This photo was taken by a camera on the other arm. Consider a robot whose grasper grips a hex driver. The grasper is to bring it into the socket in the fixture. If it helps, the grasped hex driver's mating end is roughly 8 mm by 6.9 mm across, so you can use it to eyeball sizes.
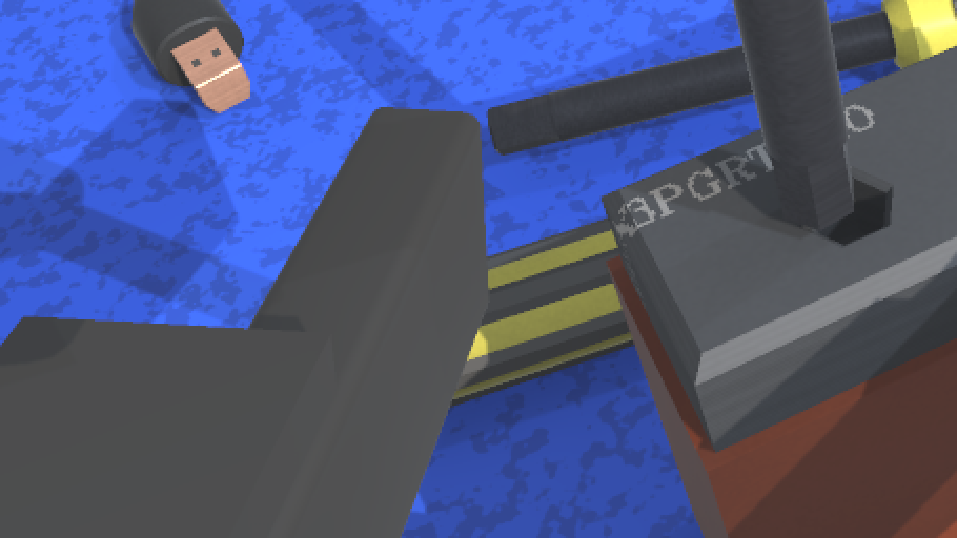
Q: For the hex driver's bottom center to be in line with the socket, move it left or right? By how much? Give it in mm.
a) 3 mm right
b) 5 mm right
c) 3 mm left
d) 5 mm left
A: a
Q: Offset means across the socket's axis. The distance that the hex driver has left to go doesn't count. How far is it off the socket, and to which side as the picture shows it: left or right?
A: 3 mm to the left
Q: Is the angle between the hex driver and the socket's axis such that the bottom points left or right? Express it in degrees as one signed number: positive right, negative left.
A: 0
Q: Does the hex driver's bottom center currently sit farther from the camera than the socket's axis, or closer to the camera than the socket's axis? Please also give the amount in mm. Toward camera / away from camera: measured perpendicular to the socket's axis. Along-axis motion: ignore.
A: closer, 1 mm
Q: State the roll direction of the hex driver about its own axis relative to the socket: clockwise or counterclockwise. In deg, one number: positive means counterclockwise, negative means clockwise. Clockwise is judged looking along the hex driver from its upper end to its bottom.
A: 7
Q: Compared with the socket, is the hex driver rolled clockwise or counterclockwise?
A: counterclockwise
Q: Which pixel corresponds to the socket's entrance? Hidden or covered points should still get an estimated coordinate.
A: (846, 205)
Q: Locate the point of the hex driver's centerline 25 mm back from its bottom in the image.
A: (783, 21)
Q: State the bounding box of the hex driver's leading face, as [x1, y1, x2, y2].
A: [789, 177, 849, 228]
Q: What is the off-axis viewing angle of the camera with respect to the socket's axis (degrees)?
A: 40°
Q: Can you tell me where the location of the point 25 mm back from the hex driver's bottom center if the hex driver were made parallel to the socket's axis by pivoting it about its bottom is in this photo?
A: (783, 21)
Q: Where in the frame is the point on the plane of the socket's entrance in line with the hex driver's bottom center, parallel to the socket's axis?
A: (821, 215)
